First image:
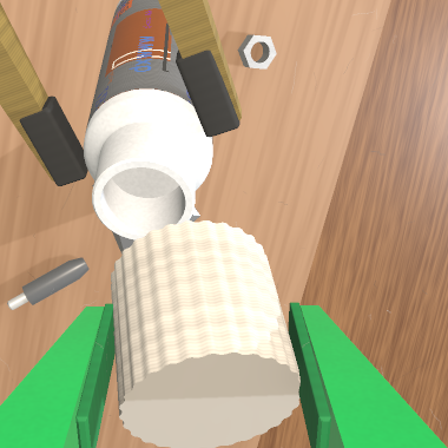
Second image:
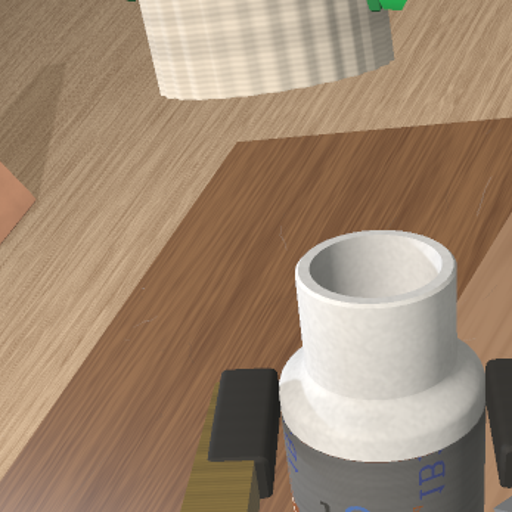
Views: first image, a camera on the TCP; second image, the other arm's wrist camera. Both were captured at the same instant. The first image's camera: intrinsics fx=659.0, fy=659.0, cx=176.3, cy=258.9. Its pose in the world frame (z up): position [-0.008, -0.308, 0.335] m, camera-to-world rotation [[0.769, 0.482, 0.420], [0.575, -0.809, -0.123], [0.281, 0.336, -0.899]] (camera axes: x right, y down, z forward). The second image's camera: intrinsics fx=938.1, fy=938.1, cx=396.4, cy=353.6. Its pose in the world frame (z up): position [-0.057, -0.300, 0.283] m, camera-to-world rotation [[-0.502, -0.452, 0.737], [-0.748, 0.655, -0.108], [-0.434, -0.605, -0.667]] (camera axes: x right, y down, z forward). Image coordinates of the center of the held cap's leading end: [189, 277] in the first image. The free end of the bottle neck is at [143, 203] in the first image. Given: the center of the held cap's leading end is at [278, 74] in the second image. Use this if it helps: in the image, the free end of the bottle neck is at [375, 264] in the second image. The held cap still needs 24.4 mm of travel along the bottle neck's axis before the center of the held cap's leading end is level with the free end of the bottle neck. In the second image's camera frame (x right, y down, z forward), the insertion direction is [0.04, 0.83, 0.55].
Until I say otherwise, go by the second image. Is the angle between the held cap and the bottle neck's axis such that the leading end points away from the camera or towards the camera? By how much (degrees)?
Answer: 9° towards
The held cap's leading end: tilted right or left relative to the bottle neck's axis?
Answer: right
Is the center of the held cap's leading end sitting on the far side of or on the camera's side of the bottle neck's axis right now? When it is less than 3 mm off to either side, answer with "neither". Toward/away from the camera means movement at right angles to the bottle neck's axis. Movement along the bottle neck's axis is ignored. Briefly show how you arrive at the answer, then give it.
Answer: The second image: leading end at [278, 74], bottle neck at [375, 264]
The first image: leading end at [189, 277], bottle neck at [143, 203]
Let g be the gap along the axis, d the offset away from the second image's camera, and s the offset to the right in the second image
s ≈ -9.7 mm
In the second image it looks 22.0 mm out along the axis: 0.88 g + 0.47 d + 0.02 s = 22.0
In the first image it looks 9.0 mm across the axis (right is positive): 0.53 d - 0.85 s = 9.0
Solving: g = 24.5 mm, d = 1.4 mm
=> neither
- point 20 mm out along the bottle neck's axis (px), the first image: [136, 271]
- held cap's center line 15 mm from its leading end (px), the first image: [202, 351]
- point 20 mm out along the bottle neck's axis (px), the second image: [366, 110]
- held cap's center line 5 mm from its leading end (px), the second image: [270, 27]
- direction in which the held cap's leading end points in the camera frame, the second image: [0.13, 0.90, 0.42]
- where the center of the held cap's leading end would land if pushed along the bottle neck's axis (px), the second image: [298, 265]
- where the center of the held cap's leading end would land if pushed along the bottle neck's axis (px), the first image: [190, 191]
